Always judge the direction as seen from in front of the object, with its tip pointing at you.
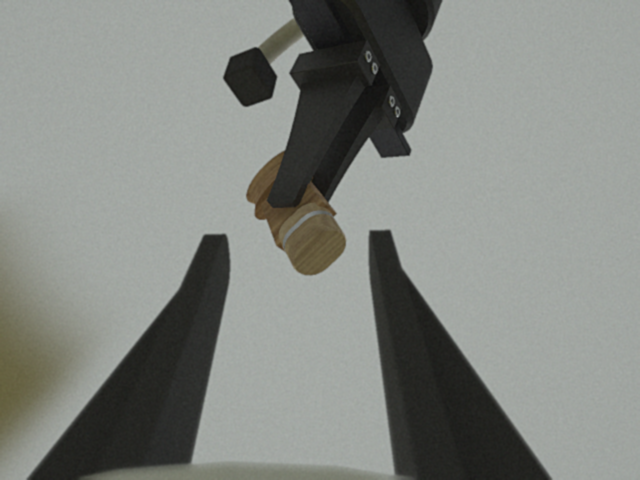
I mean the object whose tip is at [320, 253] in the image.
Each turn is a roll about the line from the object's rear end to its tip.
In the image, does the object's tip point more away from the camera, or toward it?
Toward
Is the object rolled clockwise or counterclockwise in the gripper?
Counterclockwise
